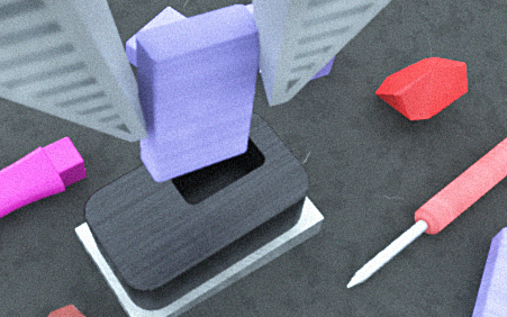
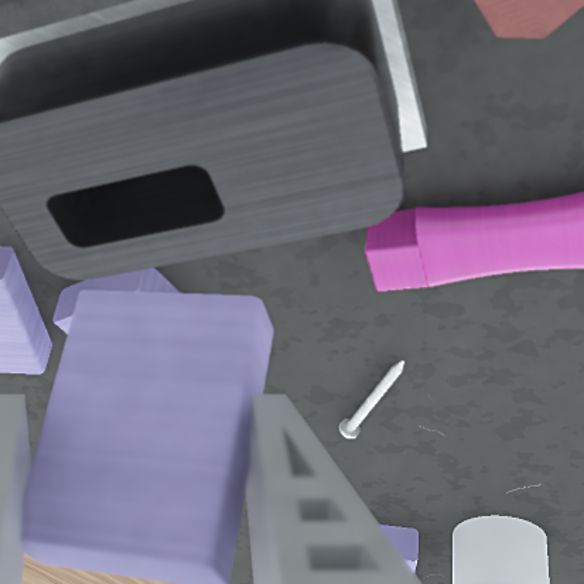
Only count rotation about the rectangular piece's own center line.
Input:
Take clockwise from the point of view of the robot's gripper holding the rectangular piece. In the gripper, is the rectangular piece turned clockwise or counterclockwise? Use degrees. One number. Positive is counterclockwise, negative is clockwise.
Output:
18
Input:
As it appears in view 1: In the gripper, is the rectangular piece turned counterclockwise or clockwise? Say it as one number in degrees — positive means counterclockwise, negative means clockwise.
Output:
18
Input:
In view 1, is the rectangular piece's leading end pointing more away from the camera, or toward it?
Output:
away
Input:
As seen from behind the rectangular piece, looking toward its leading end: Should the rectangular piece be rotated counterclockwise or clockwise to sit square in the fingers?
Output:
clockwise
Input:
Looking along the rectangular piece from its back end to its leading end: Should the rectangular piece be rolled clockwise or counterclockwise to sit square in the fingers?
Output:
clockwise
